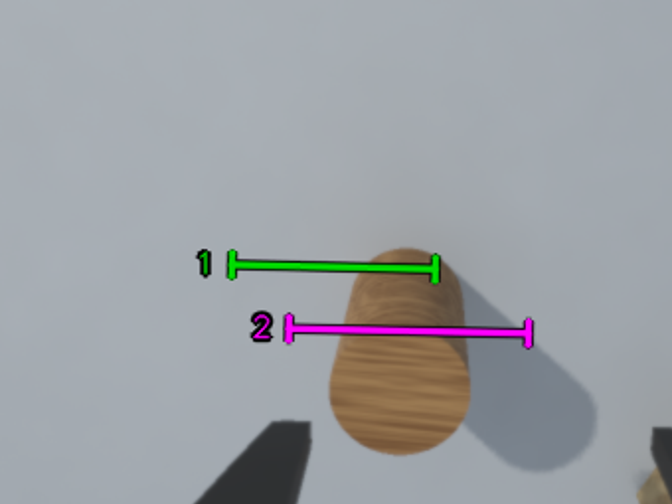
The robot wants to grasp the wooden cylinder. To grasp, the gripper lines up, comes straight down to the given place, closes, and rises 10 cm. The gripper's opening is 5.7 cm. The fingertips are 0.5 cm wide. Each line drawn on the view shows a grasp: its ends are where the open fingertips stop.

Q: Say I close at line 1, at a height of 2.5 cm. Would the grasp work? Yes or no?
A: No
